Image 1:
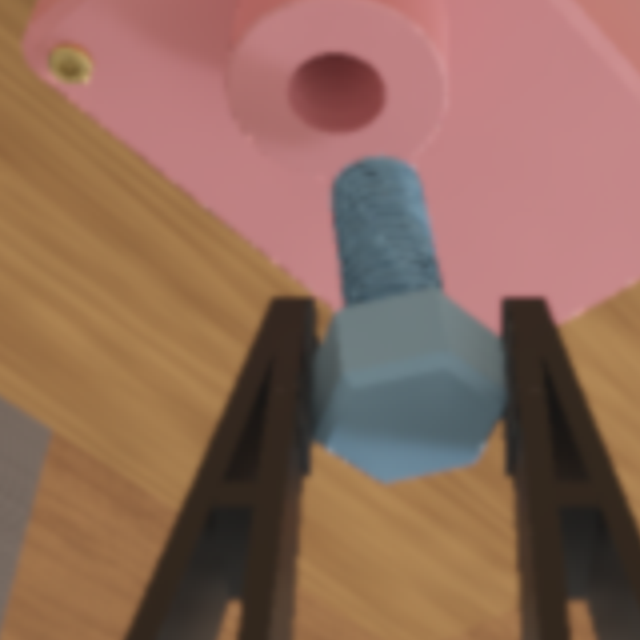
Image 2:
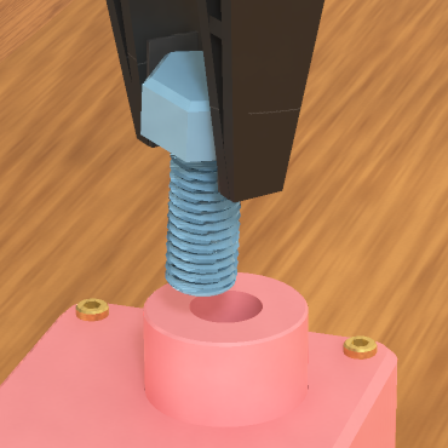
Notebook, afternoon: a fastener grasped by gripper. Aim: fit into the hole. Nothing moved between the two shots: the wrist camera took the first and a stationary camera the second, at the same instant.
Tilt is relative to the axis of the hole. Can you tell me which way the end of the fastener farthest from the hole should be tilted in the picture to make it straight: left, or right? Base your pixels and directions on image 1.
Left
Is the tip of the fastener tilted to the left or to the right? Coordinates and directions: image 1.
The tip is tilted to the left.
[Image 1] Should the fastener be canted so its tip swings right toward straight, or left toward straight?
Right
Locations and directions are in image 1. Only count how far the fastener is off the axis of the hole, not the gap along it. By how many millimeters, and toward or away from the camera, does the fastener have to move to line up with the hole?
6.1 mm toward the camera.
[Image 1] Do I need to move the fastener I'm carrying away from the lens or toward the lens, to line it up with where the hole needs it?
I need to move it toward the lens.
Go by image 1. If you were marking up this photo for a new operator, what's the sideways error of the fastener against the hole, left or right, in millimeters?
Right, 4.6 mm
